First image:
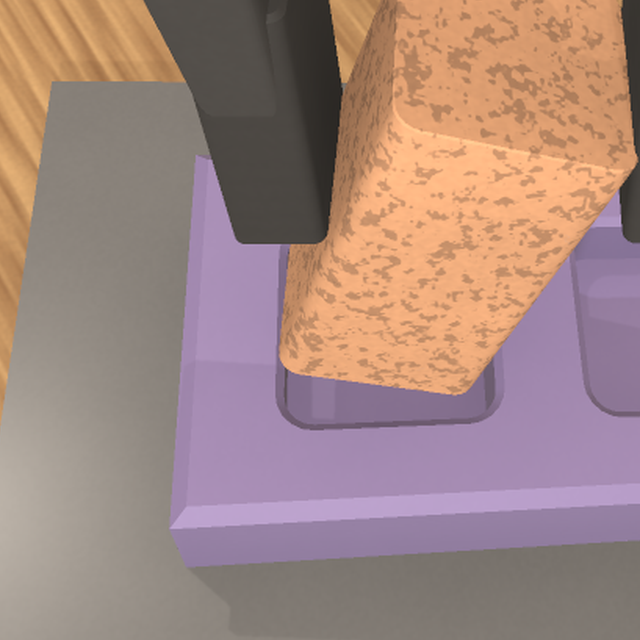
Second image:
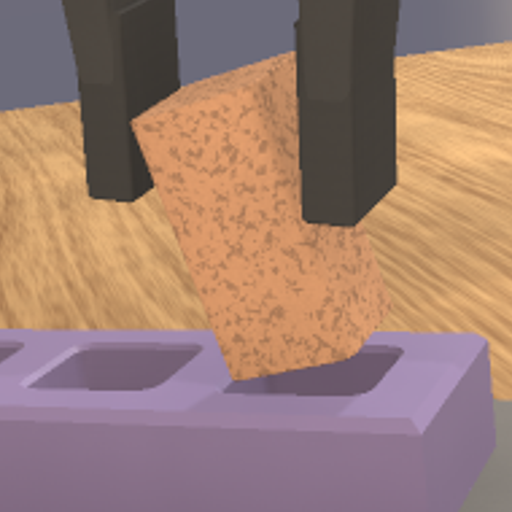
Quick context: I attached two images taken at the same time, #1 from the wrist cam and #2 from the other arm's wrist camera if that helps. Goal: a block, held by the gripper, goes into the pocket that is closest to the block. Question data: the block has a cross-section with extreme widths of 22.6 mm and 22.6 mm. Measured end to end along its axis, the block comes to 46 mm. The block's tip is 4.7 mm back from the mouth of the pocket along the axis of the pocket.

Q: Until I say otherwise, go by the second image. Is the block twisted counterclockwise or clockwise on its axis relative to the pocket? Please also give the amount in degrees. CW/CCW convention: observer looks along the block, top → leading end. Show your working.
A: Across its leading end, its midline runs from (254,354) to (375,330)
Matched to the pocket, that would run from (252,357) to (377,328)
So it's rolled about 5° clockwise
Answer: 5 degrees clockwise
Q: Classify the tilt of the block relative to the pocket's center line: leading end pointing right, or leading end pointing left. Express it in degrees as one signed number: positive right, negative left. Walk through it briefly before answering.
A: Leading end at (313,343)
30 mm back along its center line: (249,175)
If it were straight, that would be at (295,164)
The difference has a component of 47.3 px left
At about 6.26 px/mm, that's 47.3 / 6.26 = 7.6 mm
Its top leans asin(7.6 / 30) = 15° that way, so its leading end points right
Answer: 15
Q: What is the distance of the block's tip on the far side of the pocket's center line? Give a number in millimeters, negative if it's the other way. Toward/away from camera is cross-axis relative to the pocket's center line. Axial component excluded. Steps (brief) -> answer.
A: The second image: leading end at (313,343), pocket at (310,368)
The first image: leading end at (381,296), pocket at (390,318)
Let g be the gap along the axis, d the offset away from the second image's camera, and s the offset to the right in the second image
s ≈ 0.9 mm
In the second image it looks 4.2 mm out along the axis: 0.95 g + 0.3 d = 4.2
In the first image it looks 2.4 mm out along the axis: 0.38 g - 0.82 d - 0.42 s = 2.4
Solving: g = 4.8 mm, d = -1.2 mm
Answer: -1.2
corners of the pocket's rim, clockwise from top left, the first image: (287,227), (484,225), (498,414), (283,423)
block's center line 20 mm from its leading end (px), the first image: (432,205)
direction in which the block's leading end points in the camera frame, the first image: [-0.36, 0.60, 0.71]
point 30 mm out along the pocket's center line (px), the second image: (292,192)
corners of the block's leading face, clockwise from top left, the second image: (279,328), (397,303), (352,359), (227,383)
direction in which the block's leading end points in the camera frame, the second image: [0.37, 0.91, 0.17]
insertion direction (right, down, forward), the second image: [0.12, 0.97, 0.19]
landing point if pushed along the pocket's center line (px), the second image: (316,370)
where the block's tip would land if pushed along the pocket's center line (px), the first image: (380,312)
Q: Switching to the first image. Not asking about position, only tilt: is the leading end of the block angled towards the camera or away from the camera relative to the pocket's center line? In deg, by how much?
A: 7 degrees towards
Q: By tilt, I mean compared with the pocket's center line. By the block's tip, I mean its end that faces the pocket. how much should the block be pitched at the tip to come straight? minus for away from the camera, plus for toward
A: -7°
